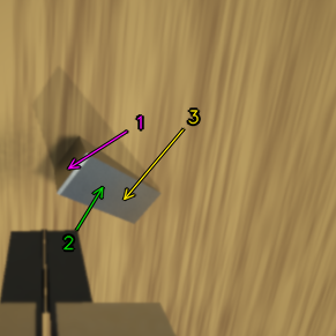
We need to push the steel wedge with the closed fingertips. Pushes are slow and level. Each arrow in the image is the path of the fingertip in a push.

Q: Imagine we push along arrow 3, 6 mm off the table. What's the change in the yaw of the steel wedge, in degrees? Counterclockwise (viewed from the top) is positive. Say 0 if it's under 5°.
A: -38
